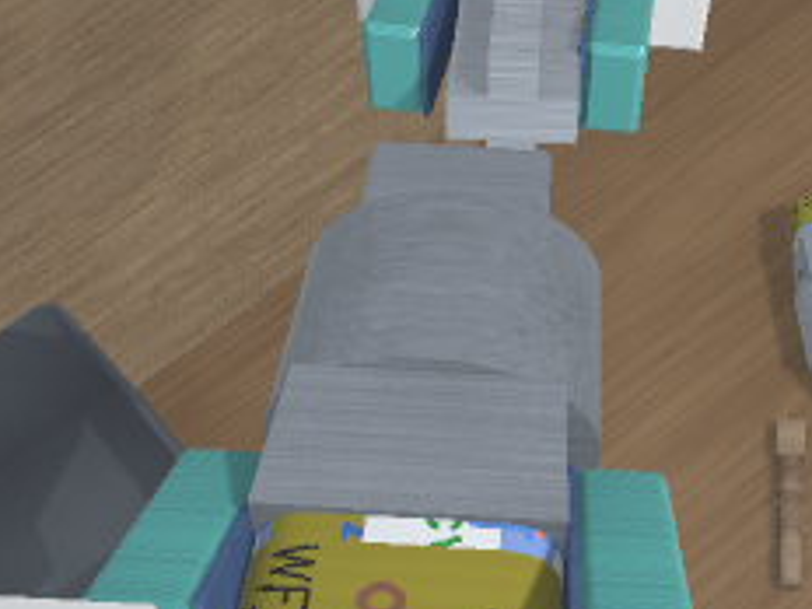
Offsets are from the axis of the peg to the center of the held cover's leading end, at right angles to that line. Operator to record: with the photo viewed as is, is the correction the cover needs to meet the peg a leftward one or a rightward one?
Rightward
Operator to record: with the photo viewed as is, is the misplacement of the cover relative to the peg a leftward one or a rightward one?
Leftward
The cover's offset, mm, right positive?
-6.3 mm
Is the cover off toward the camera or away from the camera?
away from the camera
